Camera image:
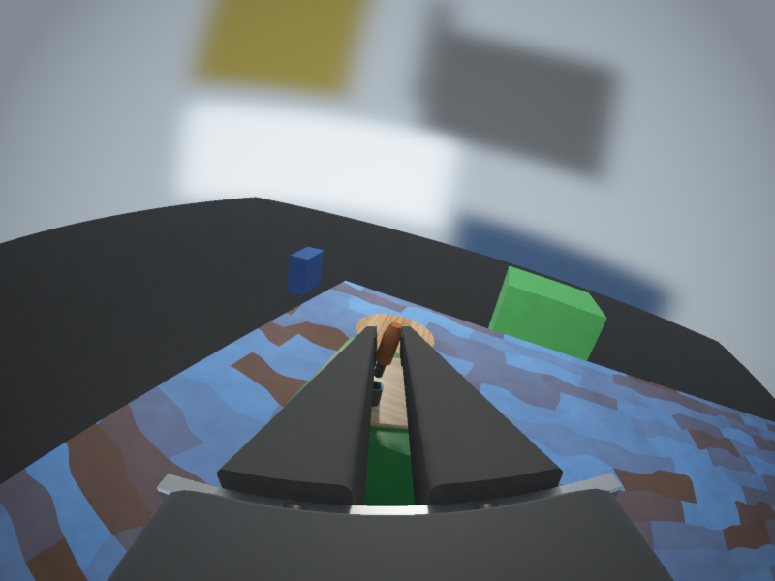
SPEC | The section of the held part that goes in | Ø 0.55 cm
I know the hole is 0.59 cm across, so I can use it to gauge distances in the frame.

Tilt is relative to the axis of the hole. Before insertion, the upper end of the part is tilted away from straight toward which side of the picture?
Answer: Right

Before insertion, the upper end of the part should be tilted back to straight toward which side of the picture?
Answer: Left

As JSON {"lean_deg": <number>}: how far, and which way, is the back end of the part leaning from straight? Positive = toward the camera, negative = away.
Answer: {"lean_deg": -3}

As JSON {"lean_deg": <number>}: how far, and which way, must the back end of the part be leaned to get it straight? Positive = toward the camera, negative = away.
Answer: {"lean_deg": 3}

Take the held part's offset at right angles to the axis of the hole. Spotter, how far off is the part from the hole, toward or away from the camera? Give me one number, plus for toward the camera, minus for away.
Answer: -5.8 mm
